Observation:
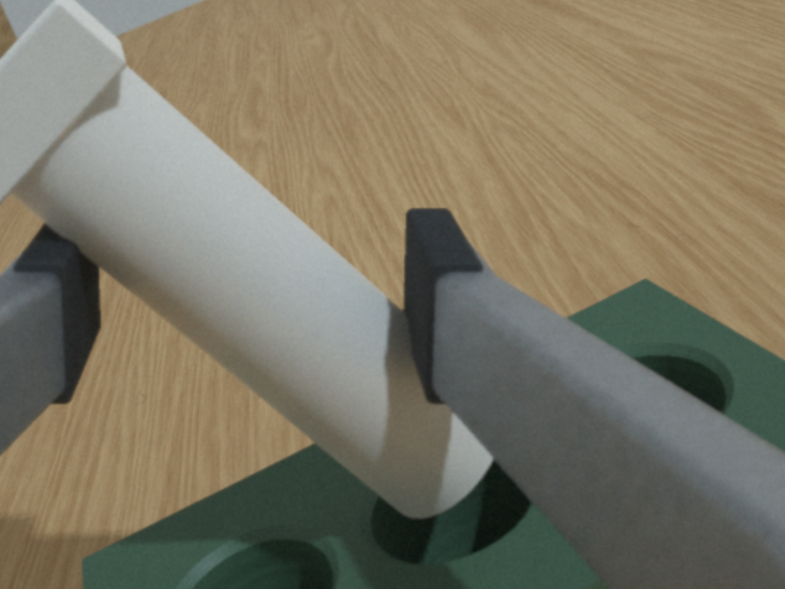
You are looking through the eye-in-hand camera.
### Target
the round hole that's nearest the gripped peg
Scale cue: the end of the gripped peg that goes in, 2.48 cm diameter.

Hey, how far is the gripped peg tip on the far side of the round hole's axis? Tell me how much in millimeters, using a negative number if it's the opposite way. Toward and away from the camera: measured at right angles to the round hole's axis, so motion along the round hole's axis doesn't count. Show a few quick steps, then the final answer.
Tip at (444, 448), round hole at (447, 493)
Gap along the axis ≈ 7.2 mm
Pushed straight in, it lands at (459, 484)
Its miss has a component of 3.9 px away from the camera
Scale that way ≈ 3.87 px/mm
Offset = 3.9 / 3.87 = 1.0 mm
=> 1.0

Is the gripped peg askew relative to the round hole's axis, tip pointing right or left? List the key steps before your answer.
Tip at (444, 448)
50 mm back along its center line: (222, 259)
If it were straight, that would be at (334, 179)
The difference has a component of 133.8 px left
At about 6.58 px/mm, that's 133.8 / 6.58 = 20.3 mm
Its top leans asin(20.3 / 50) = 24° that way, so its tip points right
=> right

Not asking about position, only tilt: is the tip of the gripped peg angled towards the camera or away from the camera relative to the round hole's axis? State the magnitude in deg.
2 degrees away
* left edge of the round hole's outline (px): (368, 524)
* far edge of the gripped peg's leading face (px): (426, 408)
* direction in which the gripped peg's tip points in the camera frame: [0.72, 0.65, 0.24]
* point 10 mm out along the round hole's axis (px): (426, 443)
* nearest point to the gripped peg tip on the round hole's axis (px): (432, 457)
